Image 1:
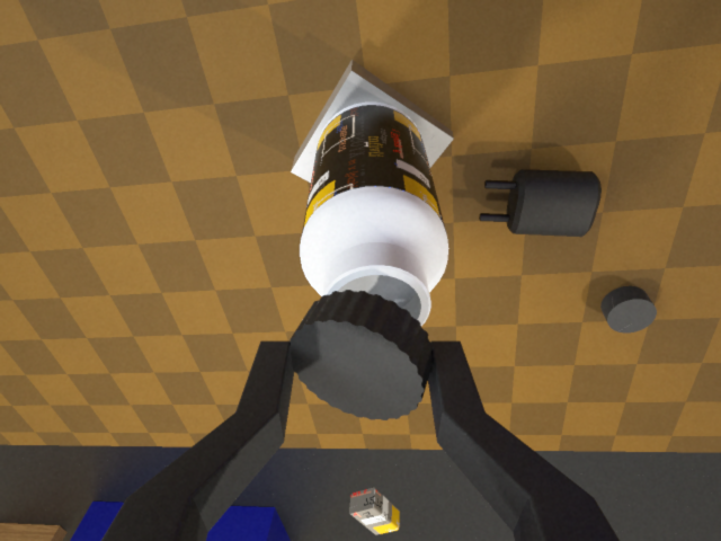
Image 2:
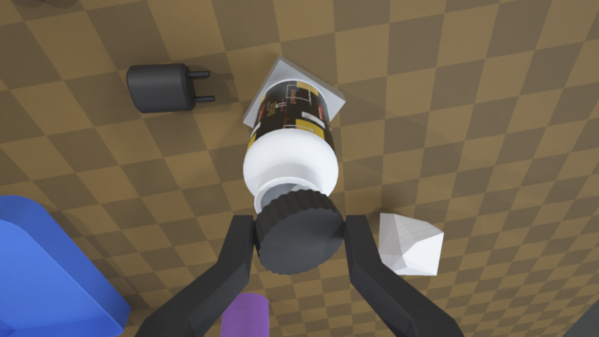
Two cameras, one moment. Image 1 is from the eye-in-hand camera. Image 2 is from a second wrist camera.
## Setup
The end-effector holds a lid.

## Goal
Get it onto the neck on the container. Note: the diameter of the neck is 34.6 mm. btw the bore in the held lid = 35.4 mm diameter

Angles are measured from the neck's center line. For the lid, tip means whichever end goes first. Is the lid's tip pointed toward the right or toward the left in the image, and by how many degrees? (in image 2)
Toward the left, 19°
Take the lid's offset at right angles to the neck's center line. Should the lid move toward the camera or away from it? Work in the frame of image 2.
away
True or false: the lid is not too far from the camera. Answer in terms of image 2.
True
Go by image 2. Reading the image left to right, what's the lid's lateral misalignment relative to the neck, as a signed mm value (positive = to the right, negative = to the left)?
+3 mm
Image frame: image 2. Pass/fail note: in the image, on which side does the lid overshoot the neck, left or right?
Right
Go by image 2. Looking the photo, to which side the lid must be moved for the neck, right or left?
Left
